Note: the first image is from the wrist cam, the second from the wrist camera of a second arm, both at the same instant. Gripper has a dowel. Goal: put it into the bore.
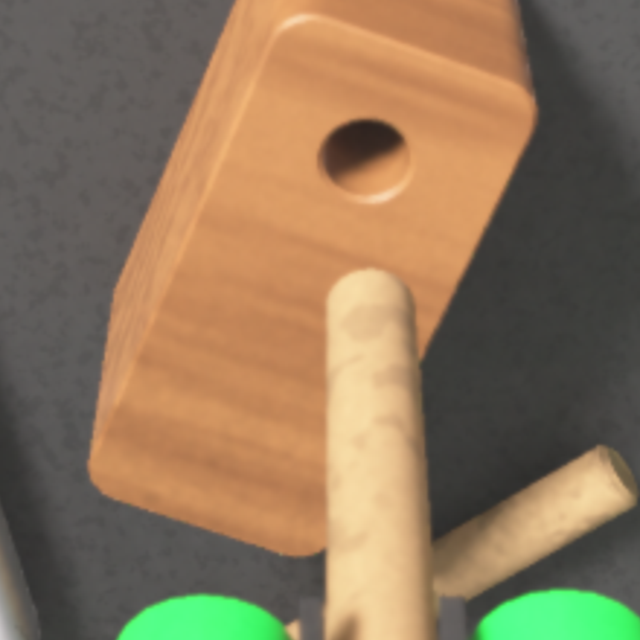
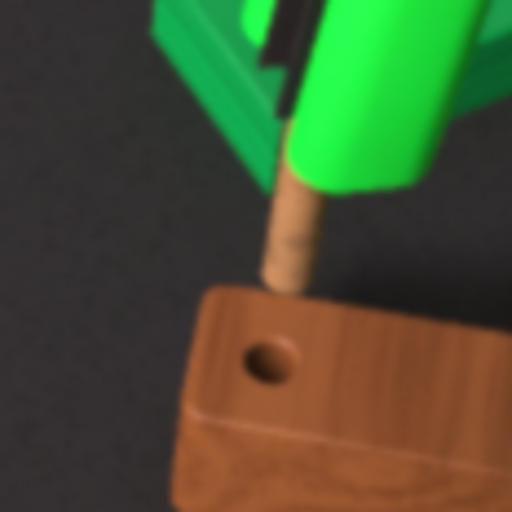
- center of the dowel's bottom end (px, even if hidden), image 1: (370, 302)
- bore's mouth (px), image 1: (366, 160)
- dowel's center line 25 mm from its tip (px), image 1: (380, 583)
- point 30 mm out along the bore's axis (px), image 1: (376, 440)
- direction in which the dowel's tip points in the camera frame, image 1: [0.04, -0.38, 0.92]
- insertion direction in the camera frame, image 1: [0.04, -0.38, 0.92]
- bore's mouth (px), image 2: (271, 360)
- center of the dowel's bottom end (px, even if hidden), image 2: (287, 276)
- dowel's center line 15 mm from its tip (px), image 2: (302, 191)
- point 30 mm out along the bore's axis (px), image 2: (299, 199)
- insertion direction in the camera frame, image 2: [0.02, 0.53, 0.85]
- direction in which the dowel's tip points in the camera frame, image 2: [0.02, 0.53, 0.85]
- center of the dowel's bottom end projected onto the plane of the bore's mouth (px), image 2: (273, 360)
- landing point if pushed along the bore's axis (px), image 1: (366, 163)
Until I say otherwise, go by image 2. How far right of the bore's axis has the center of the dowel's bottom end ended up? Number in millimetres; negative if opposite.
0.2
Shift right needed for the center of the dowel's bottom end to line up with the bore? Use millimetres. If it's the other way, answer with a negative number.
-0.2
